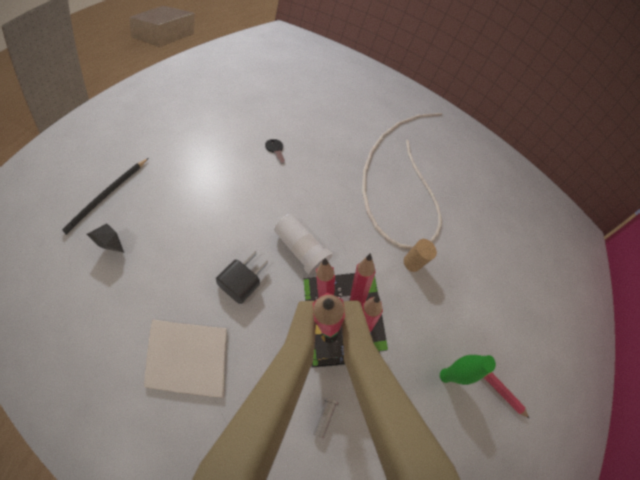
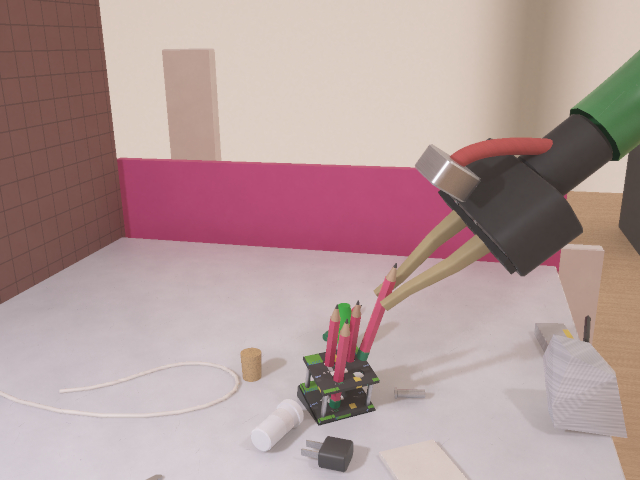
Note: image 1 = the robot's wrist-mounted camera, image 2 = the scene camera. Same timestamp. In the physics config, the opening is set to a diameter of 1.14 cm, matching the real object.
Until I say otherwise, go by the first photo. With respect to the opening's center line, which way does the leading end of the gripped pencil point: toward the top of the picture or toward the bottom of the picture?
Up
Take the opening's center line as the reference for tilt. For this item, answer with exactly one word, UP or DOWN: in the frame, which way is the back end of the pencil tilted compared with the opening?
DOWN
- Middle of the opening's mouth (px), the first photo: (329, 335)
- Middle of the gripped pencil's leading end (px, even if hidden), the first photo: (329, 328)
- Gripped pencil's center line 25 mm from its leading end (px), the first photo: (329, 325)
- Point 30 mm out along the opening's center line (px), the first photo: (329, 324)
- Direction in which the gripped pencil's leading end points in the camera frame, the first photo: [0.03, 0.35, 0.94]
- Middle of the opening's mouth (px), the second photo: (358, 373)
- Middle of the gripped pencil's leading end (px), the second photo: (361, 357)
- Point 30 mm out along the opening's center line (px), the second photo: (362, 349)
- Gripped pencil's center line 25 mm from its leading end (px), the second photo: (369, 337)
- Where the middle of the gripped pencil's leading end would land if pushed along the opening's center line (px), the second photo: (358, 373)
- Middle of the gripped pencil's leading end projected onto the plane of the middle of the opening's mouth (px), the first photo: (329, 335)
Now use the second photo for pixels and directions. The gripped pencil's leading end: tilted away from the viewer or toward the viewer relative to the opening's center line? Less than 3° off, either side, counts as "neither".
Toward
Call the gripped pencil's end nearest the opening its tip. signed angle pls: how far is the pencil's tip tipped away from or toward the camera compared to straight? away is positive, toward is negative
-4°
